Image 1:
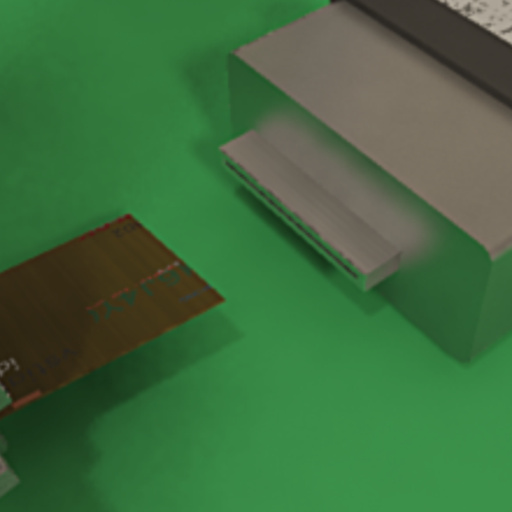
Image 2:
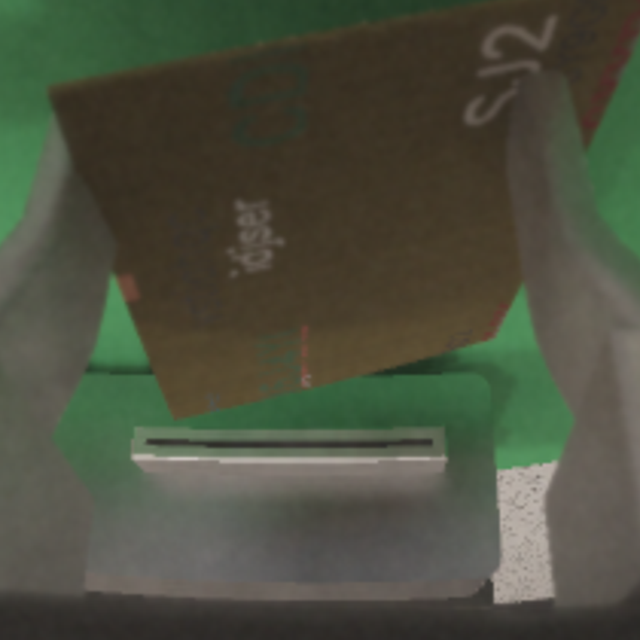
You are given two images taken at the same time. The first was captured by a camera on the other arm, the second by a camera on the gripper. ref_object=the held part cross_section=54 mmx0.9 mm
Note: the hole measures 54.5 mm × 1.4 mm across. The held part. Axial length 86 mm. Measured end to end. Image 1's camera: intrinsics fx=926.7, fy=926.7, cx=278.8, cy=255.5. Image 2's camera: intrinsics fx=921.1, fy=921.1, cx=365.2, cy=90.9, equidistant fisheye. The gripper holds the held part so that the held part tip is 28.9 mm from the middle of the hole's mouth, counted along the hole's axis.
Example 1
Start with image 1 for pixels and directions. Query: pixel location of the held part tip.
(173, 253)
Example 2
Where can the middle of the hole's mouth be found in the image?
(287, 216)
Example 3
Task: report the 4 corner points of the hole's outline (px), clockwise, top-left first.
(226, 161), (355, 273), (354, 277), (227, 165)
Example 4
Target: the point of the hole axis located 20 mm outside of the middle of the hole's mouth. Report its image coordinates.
(225, 252)
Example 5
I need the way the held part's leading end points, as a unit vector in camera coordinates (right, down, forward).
[0.83, -0.43, 0.37]
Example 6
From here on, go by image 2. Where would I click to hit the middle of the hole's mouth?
(286, 444)
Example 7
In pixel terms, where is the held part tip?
(337, 379)
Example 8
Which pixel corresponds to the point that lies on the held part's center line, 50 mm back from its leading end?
(355, 234)
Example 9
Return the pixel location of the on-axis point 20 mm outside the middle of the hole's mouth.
(276, 414)
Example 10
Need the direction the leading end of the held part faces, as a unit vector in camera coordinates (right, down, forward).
[-0.07, 0.60, 0.80]
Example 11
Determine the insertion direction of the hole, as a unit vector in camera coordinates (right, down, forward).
[0.01, 0.60, 0.80]
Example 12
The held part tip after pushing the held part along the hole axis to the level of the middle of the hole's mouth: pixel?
(344, 428)
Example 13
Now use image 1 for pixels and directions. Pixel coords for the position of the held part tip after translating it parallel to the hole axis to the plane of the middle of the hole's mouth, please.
(262, 202)
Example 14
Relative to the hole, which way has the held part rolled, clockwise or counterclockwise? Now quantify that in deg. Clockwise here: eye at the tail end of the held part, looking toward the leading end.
counterclockwise, 16°
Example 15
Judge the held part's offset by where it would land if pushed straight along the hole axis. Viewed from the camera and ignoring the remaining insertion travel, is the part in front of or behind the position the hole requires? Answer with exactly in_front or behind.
behind
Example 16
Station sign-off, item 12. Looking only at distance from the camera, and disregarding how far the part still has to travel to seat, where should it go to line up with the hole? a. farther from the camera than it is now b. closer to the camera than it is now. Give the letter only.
b
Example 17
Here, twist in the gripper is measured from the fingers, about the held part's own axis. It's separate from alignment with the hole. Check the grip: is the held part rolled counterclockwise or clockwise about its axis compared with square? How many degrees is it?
counterclockwise, 16°
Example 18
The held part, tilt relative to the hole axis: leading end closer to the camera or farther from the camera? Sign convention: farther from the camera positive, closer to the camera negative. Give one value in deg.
-3
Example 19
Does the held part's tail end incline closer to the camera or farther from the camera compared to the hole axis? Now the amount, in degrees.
farther, 3°
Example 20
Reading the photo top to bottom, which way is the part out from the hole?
Toward the top
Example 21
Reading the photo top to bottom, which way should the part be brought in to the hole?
Toward the bottom
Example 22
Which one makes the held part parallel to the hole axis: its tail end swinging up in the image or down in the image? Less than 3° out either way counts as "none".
down
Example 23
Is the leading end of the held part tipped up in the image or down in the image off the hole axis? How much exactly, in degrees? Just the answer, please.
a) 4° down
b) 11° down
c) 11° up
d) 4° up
a
